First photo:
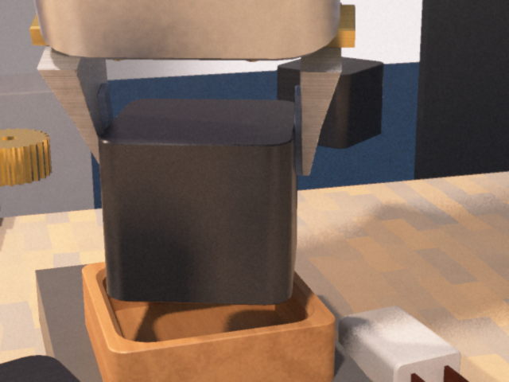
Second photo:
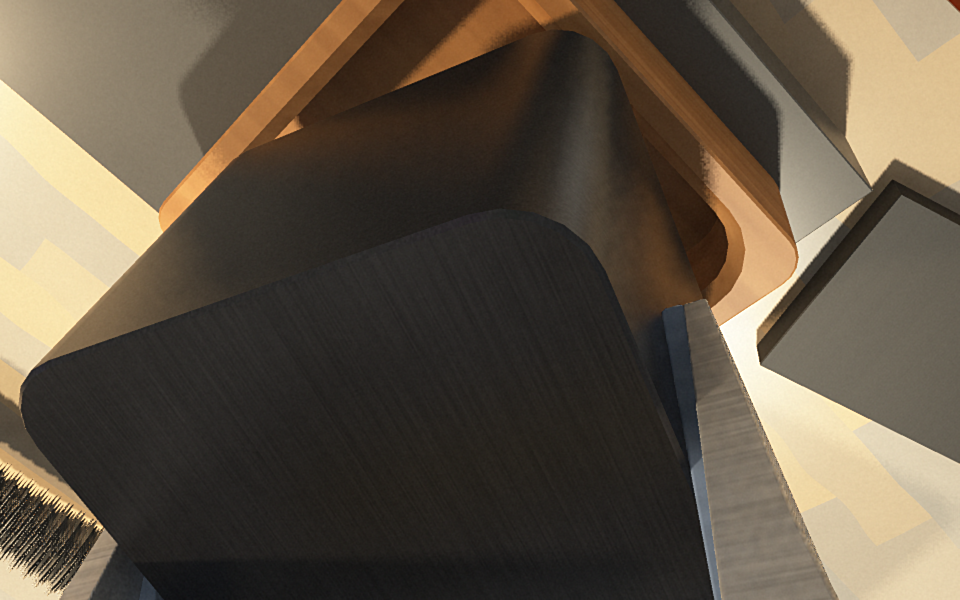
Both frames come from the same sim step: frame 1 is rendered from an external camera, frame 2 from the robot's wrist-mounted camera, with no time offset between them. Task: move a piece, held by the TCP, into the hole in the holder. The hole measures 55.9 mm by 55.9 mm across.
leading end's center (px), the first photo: (207, 267)
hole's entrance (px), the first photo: (201, 291)
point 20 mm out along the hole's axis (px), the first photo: (199, 230)
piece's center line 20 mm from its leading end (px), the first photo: (205, 205)
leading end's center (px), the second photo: (474, 278)
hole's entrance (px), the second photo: (463, 243)
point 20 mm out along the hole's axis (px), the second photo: (437, 320)
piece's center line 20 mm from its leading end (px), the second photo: (447, 367)
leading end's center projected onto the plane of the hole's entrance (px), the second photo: (483, 247)
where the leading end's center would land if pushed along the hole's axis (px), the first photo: (207, 293)

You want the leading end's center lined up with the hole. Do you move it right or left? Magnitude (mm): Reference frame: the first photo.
2.1 mm left

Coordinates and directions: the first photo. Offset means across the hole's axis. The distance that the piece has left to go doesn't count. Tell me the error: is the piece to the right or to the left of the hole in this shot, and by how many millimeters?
To the right, 2.1 millimeters

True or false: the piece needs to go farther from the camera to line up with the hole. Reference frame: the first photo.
True

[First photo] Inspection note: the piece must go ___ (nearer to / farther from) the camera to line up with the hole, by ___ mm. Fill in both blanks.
Farther from, 1.9 mm

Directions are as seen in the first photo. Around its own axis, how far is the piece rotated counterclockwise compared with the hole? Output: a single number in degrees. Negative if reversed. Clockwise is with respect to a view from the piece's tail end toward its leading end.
-21

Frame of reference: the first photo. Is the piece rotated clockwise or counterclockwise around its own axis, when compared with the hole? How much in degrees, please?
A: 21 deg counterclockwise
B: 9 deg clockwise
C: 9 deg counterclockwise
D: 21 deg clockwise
D
